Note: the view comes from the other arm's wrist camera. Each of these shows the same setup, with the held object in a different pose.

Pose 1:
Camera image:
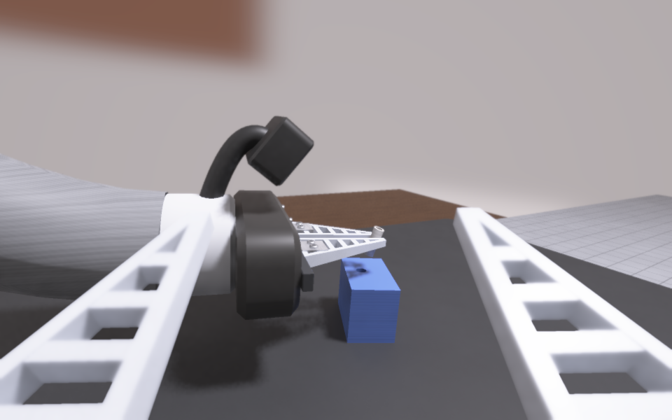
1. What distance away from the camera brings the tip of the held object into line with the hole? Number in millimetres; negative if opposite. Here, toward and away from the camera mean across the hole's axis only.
-1
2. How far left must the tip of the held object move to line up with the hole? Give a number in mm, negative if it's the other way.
+4
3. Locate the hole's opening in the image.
[361, 270]
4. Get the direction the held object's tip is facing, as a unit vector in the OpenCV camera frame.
[-0.36, 0.90, 0.24]

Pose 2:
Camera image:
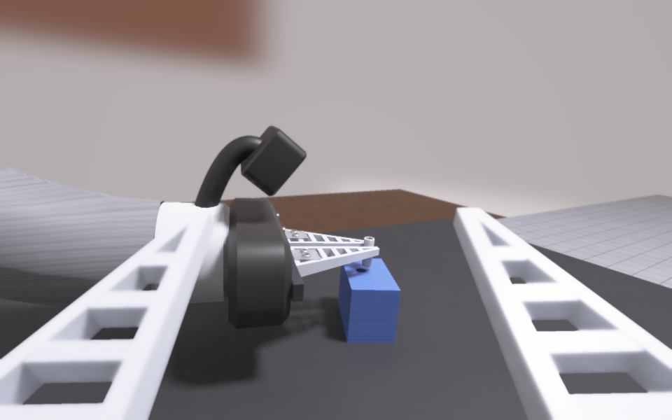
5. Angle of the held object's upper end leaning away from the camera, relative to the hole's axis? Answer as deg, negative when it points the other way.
-1
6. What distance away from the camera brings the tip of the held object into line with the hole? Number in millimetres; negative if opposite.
-2
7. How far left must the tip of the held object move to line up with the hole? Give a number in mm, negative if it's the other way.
+4
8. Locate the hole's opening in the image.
[361, 270]
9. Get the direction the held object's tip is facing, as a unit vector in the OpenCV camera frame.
[-0.07, 0.97, 0.25]

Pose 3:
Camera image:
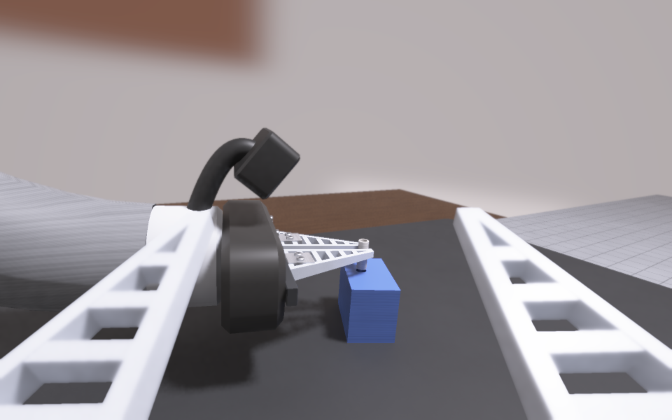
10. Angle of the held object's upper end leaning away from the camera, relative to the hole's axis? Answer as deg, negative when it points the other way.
0
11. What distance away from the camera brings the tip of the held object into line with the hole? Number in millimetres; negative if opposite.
0
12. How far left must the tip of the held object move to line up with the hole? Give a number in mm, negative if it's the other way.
0
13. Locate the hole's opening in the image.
[361, 270]
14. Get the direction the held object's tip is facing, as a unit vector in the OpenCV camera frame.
[-0.07, 0.97, 0.23]
